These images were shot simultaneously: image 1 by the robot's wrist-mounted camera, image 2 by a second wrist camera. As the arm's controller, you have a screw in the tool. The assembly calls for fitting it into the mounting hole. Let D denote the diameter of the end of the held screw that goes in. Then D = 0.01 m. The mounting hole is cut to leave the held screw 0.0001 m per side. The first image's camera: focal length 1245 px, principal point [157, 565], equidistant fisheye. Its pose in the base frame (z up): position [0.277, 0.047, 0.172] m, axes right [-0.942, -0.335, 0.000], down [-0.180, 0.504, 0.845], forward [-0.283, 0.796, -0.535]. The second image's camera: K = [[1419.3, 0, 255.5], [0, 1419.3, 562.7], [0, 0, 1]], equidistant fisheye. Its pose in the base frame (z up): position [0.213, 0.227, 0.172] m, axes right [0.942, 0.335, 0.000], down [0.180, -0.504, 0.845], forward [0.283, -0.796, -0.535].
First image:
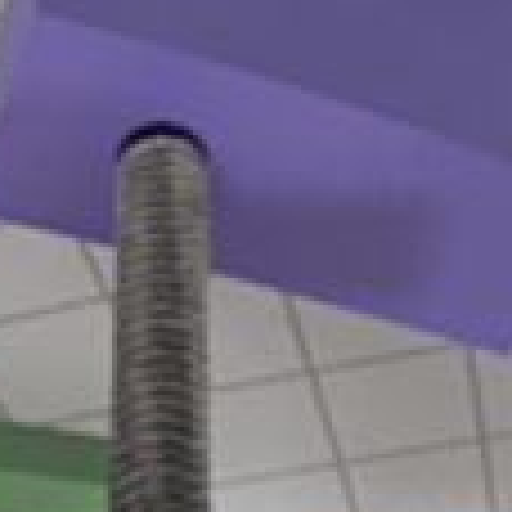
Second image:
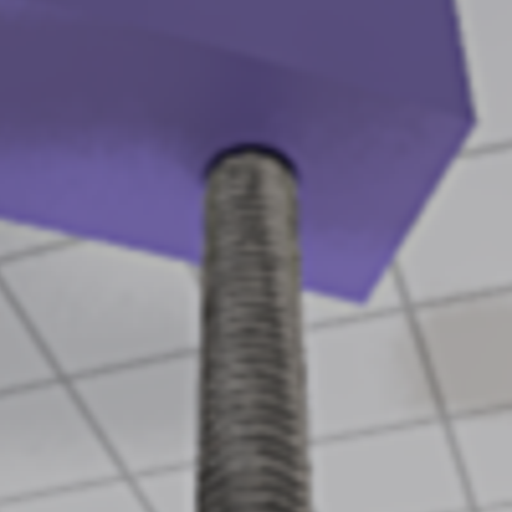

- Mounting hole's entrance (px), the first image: [161, 156]
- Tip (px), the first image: [162, 165]
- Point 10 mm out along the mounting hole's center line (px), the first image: [161, 214]
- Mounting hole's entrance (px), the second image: [251, 179]
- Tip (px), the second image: [250, 191]
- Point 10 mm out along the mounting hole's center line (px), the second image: [250, 246]
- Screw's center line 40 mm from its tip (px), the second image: [253, 470]
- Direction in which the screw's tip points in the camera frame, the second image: [-0.01, -0.77, 0.63]
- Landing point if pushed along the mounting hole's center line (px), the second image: [250, 180]
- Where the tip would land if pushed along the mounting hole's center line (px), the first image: [162, 156]
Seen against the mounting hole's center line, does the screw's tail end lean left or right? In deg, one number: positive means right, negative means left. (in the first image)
-1
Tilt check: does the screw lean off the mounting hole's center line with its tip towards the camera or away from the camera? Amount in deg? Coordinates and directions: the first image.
Towards, 7°
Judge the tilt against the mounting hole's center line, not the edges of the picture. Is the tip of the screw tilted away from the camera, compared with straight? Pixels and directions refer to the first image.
No
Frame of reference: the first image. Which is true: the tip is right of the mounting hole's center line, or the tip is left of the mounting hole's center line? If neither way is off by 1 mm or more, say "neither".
neither
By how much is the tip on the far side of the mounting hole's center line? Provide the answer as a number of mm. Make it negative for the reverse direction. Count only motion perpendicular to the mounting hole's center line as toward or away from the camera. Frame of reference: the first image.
-0.1
